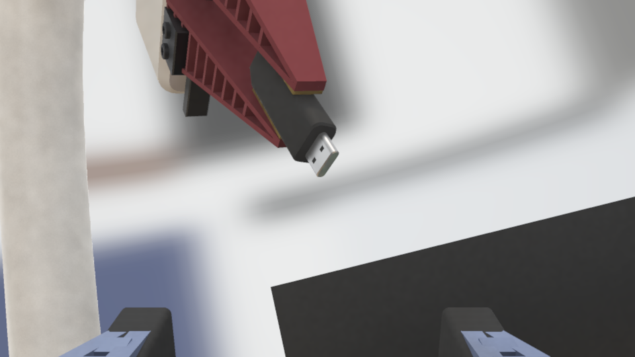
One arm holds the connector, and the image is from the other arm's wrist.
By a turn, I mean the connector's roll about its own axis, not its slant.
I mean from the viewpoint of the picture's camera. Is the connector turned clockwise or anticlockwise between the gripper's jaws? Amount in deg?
15° clockwise
